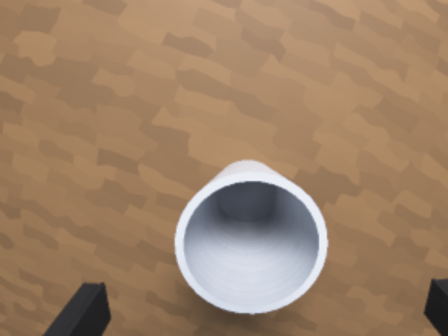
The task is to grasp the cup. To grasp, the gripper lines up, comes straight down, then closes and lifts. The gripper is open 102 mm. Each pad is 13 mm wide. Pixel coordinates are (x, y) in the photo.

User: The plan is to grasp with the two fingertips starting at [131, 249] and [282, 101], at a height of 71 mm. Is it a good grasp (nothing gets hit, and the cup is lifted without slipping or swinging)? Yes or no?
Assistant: No
